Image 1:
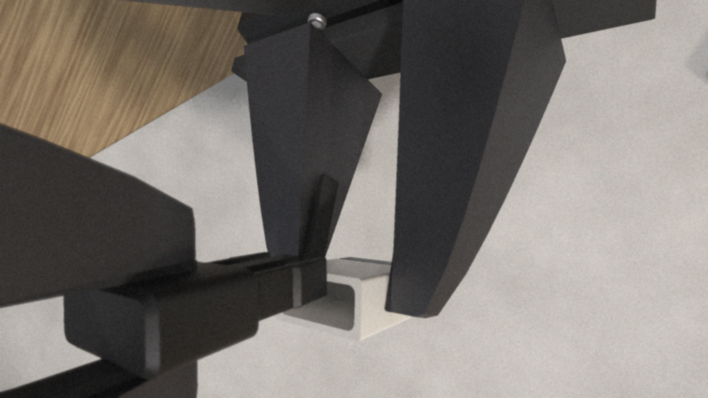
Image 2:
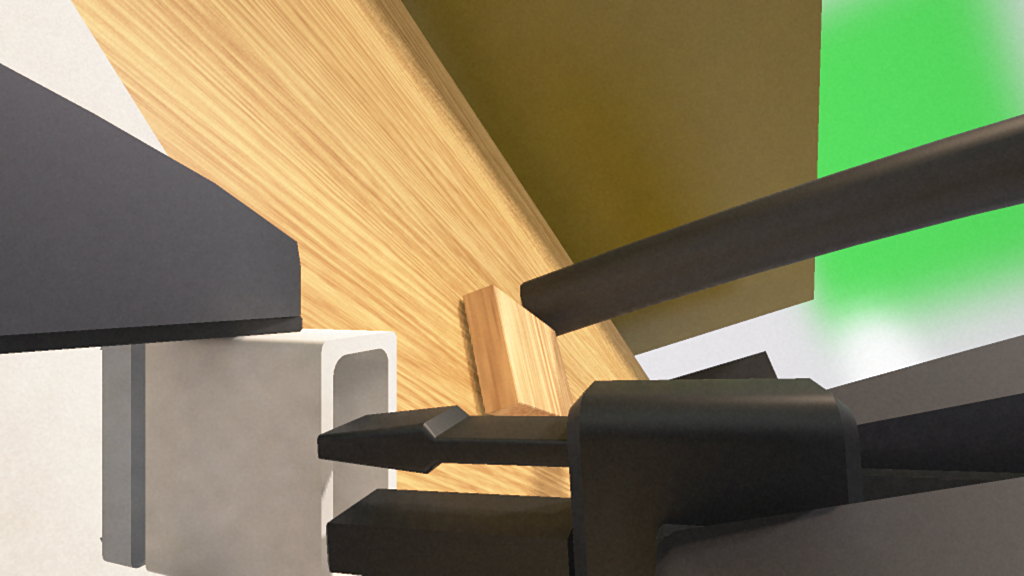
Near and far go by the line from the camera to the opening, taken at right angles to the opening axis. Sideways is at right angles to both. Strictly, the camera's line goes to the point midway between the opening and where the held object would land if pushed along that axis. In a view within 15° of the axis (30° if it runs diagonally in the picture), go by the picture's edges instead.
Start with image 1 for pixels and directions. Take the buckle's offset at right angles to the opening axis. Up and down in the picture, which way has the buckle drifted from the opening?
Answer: Up

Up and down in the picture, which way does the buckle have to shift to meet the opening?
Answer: Down

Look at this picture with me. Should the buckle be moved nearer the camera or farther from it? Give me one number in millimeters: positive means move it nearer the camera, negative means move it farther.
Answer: +2.0 mm

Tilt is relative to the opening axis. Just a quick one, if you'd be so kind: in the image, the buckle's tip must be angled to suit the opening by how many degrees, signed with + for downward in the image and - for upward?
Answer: +4°

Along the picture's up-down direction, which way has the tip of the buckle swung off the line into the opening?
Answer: Upward

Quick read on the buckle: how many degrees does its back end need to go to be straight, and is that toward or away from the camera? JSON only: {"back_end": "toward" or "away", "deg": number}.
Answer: {"back_end": "away", "deg": 2}

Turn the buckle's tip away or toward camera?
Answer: toward
